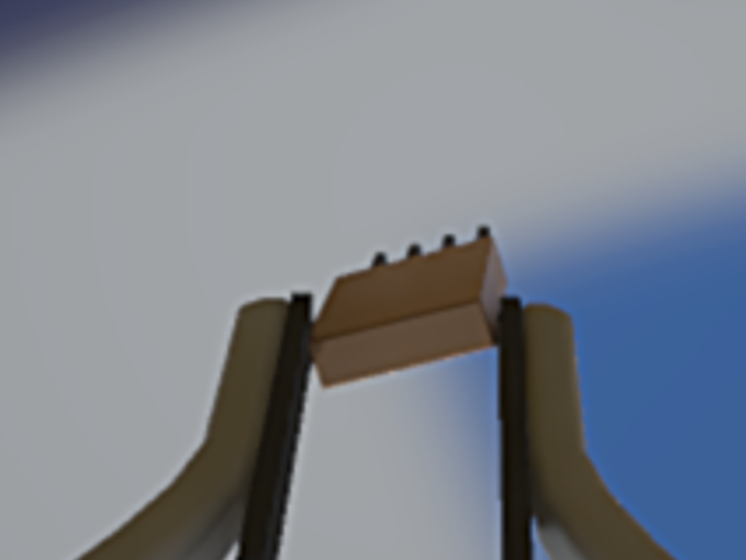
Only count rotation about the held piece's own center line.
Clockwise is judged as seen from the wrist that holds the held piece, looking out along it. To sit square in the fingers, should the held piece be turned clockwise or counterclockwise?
Clockwise
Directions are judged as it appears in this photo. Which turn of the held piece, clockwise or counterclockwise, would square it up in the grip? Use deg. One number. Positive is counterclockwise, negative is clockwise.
-19
